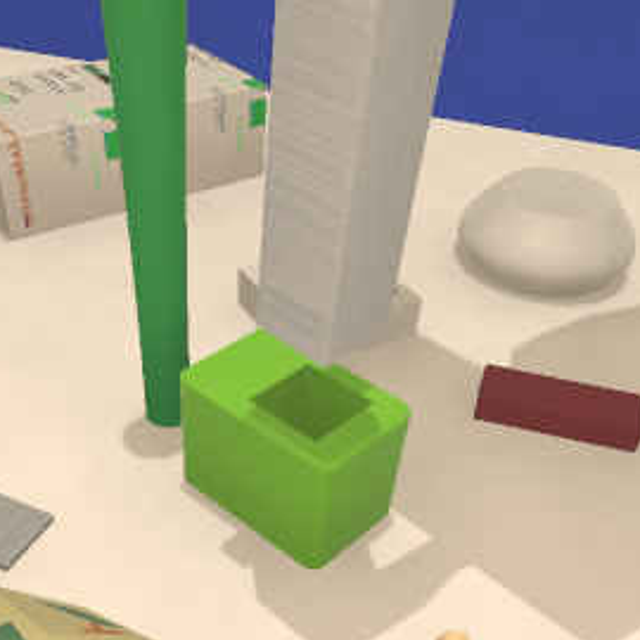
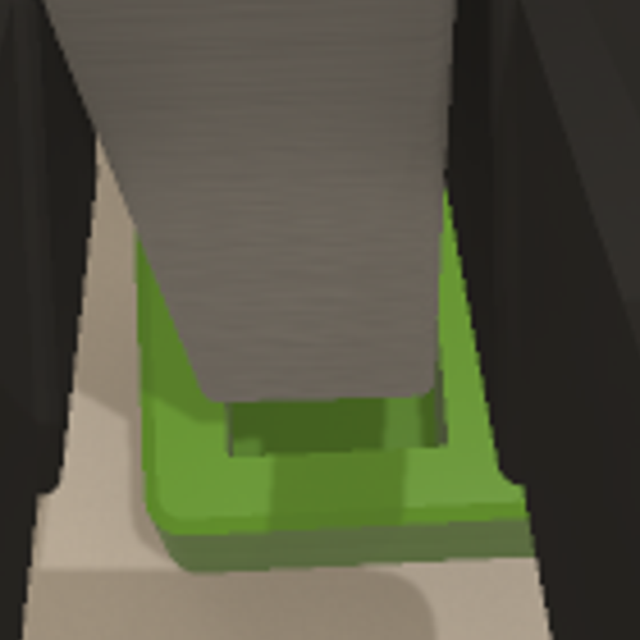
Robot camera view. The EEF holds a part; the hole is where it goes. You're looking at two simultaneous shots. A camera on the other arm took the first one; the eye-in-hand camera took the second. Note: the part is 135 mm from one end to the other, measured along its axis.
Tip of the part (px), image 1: (321, 326)
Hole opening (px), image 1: (311, 401)
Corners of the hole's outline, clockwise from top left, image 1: (248, 399), (307, 363), (374, 402), (315, 442)
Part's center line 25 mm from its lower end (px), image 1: (337, 207)
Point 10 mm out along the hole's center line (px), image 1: (315, 363)
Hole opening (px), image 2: (330, 339)
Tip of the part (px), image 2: (312, 280)
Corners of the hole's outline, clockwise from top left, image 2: (216, 236), (429, 224), (448, 446), (227, 458)
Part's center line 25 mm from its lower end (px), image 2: (302, 212)
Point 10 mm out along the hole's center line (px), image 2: (330, 318)
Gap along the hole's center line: 20.4 mm
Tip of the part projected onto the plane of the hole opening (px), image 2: (314, 326)
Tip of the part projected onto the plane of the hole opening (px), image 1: (312, 406)
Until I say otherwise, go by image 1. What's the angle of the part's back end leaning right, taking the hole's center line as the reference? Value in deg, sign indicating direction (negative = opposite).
1.1
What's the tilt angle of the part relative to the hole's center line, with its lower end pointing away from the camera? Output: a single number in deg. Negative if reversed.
1.1
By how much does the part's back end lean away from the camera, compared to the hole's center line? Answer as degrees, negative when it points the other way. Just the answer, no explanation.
-1.1
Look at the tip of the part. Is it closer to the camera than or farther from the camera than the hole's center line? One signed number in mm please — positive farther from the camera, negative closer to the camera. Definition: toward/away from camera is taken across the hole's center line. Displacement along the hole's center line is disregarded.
-1.9
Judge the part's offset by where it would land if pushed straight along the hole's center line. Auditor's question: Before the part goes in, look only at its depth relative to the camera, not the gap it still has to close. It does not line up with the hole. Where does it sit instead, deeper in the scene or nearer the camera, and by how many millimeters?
Nearer the camera, 1.9 mm
